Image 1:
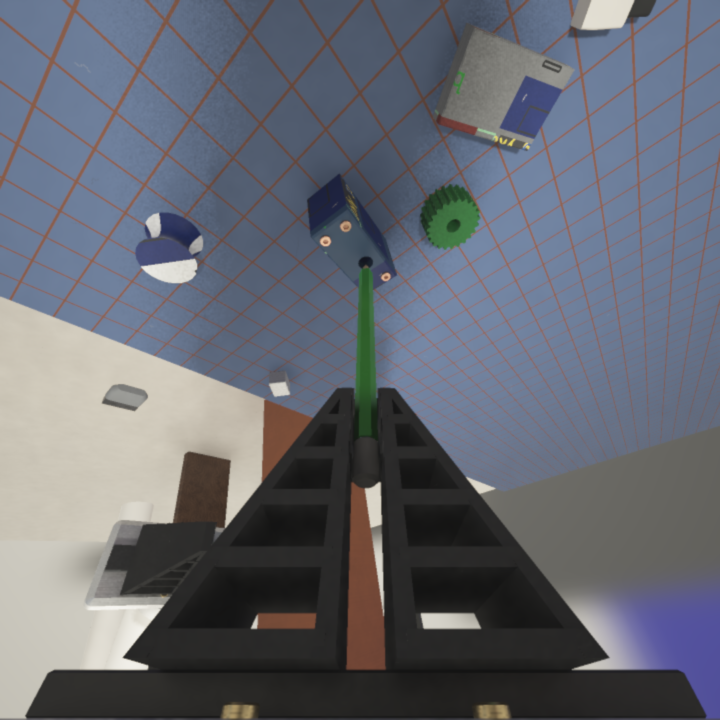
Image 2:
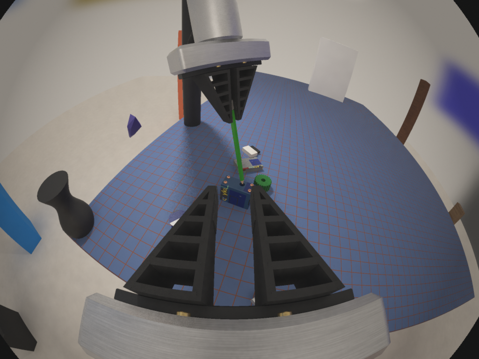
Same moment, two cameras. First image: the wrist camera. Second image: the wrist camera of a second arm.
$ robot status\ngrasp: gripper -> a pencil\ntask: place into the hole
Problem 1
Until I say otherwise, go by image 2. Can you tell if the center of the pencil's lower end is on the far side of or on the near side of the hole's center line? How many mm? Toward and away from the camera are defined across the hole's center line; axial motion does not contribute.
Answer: 1 mm to the near side
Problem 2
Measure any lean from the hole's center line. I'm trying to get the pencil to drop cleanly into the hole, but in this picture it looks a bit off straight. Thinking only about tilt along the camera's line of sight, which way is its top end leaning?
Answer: Away from the camera
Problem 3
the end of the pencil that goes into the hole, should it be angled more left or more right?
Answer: left
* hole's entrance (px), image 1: (365, 262)
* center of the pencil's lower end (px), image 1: (365, 265)
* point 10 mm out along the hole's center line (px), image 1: (368, 273)
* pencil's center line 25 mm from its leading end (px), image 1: (365, 285)
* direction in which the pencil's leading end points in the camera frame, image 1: [0.00, -0.68, 0.74]
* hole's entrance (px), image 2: (242, 184)
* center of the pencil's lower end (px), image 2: (242, 184)
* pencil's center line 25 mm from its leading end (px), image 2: (240, 172)
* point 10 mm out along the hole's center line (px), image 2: (243, 179)
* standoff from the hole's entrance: 0 mm
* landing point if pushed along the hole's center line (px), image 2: (242, 184)
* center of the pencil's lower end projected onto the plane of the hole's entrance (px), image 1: (365, 264)
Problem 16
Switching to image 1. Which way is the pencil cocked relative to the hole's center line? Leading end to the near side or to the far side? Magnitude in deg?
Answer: 14 degrees to the far side
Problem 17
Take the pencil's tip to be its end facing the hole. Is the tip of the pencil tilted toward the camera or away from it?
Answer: away
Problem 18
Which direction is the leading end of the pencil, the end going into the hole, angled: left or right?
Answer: right
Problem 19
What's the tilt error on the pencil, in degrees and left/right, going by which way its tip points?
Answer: 6° right
